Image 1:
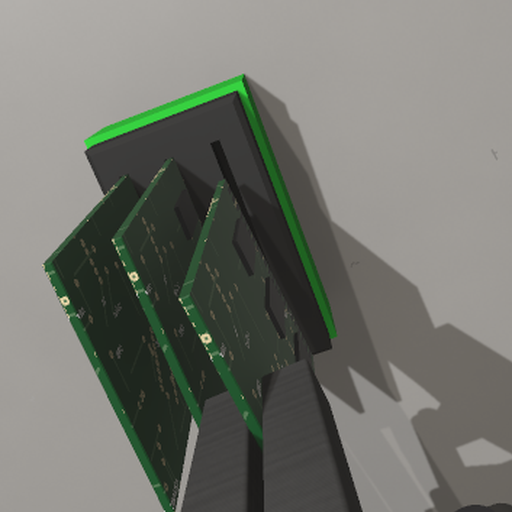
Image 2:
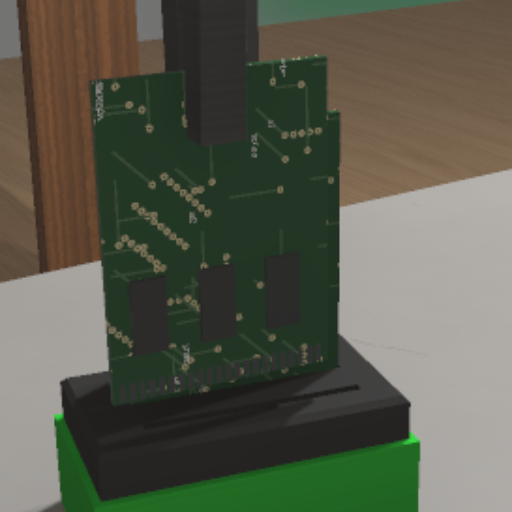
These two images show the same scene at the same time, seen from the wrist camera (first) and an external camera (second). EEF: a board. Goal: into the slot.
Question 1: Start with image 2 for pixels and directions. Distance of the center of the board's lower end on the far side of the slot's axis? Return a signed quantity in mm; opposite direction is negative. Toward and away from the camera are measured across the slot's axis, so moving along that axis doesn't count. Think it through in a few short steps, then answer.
Image 2: leading end at [223, 380], slot at [254, 406]
Image 1: leading end at [267, 272], slot at [252, 235]
Let g be the gap along the axis, d the offset away from image 2's camera, and s the offset to the right in image 2
s ≈ -6.1 mm
In image 2 it looks 5.1 mm out along the axis: 0.88 g + 0.47 d + 0.01 s = 5.1
In image 1 it looks 3.8 mm across the axis (right is positive): -1.0 d - 0.08 s = 3.8
Solving: g = 7.6 mm, d = -3.3 mm
Answer: -3.3
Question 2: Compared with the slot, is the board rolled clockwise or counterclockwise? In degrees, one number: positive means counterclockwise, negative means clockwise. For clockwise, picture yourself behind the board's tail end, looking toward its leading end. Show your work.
Across its leading end, its midline runs from [114, 404] to [324, 358]
Matched to the slot, that would run from [111, 400] to [328, 362]
So it's rolled about 5° counterclockwise
Answer: 5
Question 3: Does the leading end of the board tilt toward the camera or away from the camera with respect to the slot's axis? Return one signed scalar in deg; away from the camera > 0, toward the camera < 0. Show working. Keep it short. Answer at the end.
If it were straight, the board would be seen about 63° from end-on
It's seen about 64° from end-on
Its tail end leans 64 - 63 = 1° away from the camera, so its leading end points toward the camera
Answer: -1
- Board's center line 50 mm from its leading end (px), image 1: [264, 391]
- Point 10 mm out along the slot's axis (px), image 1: [251, 249]
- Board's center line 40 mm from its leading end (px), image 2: [216, 189]
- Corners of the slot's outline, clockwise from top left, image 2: [141, 424], [357, 384], [361, 388], [144, 429]
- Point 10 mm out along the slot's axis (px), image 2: [253, 362]
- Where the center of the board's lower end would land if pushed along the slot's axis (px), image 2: [224, 414]
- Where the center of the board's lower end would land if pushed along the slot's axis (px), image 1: [267, 260]
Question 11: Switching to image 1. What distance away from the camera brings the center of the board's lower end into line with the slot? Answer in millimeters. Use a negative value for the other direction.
-6.0
